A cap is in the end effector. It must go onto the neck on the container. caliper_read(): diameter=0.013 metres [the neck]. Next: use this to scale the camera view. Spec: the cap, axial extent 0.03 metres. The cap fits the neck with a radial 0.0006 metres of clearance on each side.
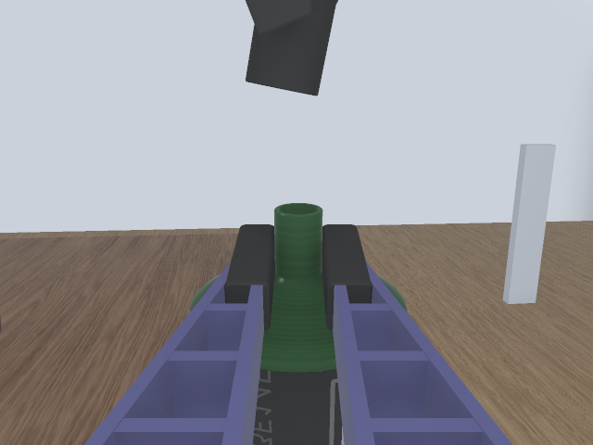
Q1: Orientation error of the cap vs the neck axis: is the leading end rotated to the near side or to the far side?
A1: near side

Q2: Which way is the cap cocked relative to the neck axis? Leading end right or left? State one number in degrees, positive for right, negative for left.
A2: -11

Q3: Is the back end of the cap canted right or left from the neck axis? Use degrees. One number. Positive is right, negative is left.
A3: 11

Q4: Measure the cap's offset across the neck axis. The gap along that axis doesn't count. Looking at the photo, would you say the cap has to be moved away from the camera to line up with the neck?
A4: No

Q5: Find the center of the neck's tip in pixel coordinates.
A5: x=298, y=208

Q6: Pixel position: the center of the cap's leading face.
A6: x=281, y=88

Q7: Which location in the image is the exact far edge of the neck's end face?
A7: x=298, y=202

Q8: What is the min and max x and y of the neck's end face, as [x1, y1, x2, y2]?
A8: [274, 202, 322, 215]

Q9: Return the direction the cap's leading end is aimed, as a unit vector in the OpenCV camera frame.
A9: [-0.19, 0.95, 0.26]

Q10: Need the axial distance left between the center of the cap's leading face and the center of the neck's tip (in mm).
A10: 30.9 mm

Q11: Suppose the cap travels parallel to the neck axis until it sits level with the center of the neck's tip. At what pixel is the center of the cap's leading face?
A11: x=282, y=207
